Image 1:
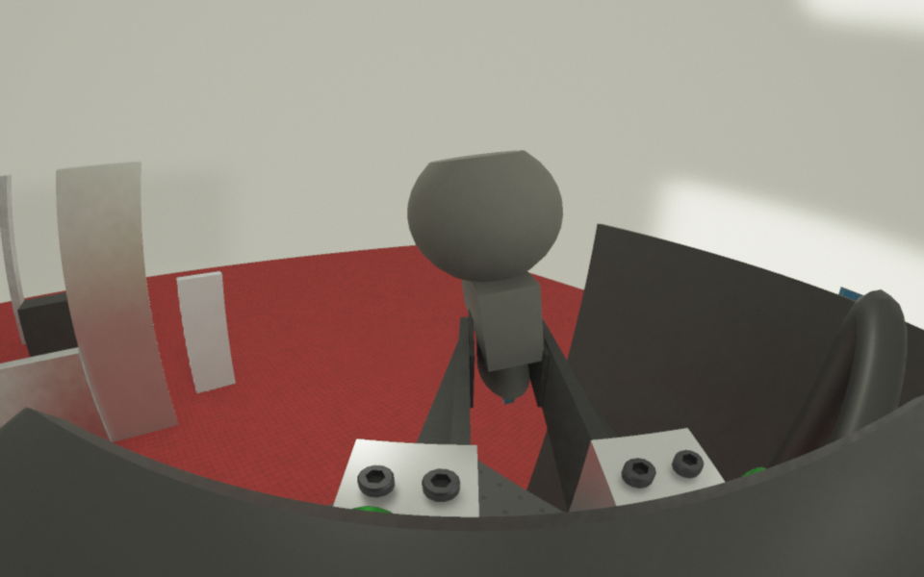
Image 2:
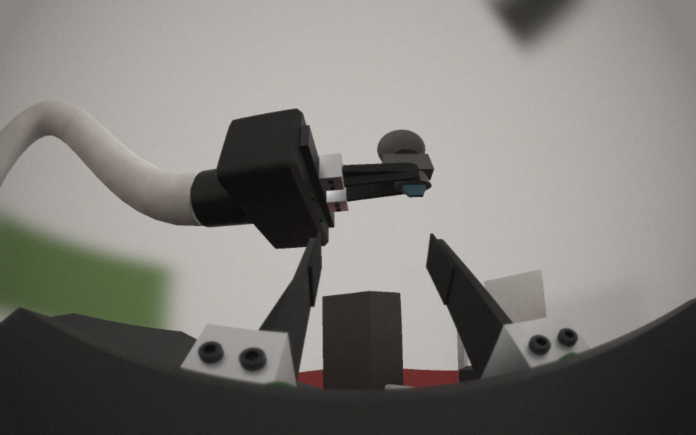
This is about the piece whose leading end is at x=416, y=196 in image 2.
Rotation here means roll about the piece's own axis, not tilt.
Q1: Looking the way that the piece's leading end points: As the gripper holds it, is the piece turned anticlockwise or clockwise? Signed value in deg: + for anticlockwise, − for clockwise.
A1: 8

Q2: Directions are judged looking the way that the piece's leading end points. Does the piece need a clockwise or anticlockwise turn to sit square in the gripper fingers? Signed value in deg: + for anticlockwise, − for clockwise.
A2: -8

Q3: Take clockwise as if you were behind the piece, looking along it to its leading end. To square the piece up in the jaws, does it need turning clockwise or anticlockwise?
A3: clockwise
